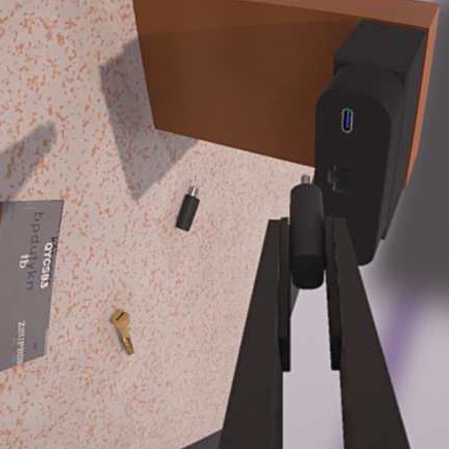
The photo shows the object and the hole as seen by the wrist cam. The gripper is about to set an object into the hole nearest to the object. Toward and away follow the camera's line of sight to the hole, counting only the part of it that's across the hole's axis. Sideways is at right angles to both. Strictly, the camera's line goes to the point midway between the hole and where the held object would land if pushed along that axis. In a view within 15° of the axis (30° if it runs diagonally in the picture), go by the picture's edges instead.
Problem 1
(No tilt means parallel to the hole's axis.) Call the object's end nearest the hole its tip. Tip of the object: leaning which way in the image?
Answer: Left
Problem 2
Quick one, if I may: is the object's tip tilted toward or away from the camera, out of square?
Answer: Away
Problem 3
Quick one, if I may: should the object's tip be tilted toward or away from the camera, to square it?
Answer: Toward
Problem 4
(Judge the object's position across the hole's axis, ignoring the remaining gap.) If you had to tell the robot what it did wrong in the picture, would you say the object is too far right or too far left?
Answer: I'd say it's too far left.
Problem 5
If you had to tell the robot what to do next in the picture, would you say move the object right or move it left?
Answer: I'd say move it right.
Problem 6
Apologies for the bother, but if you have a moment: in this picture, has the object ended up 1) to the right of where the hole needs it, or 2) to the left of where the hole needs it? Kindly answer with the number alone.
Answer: 2
